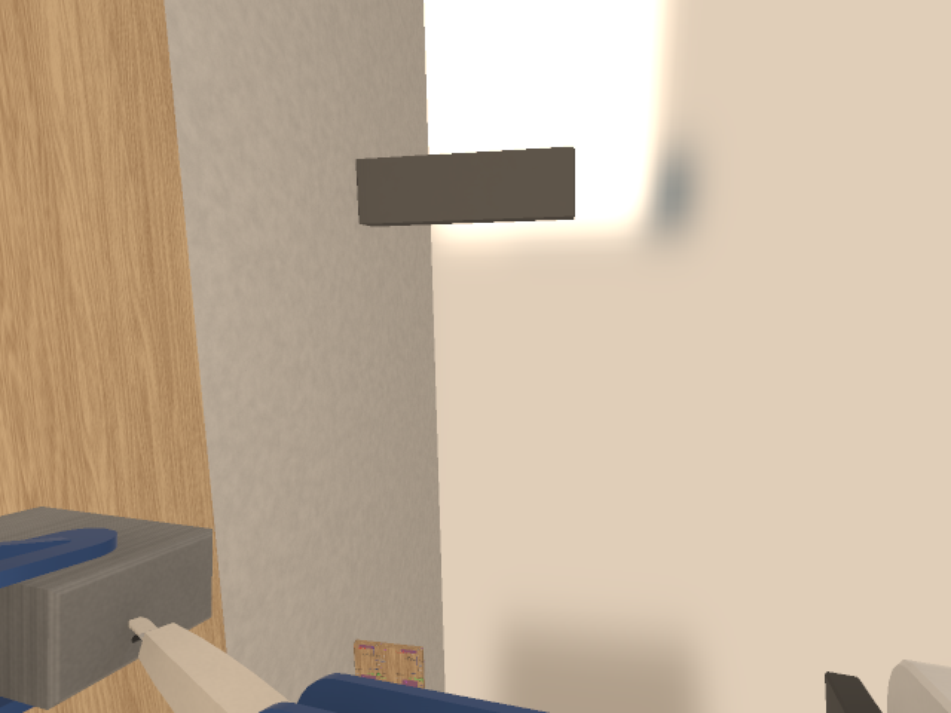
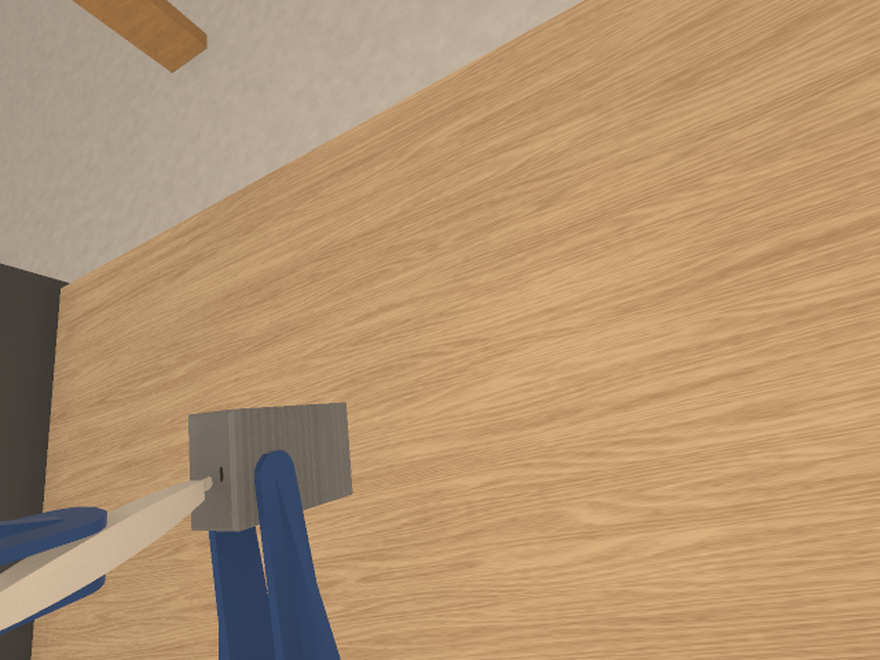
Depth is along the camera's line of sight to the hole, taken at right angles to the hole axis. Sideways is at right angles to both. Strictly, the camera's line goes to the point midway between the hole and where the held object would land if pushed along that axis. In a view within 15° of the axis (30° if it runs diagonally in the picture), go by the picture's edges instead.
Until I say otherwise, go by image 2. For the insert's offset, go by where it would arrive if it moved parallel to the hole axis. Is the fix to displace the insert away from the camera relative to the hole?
No

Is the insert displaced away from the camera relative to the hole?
Yes

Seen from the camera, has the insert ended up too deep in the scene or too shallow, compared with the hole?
Too deep

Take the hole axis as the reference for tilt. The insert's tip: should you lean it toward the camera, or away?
toward

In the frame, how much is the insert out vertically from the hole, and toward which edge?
1.4 mm, toward the bottom edge

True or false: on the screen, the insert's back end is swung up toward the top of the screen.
False

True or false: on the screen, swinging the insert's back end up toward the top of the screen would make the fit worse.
False

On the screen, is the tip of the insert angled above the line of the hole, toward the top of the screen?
Yes
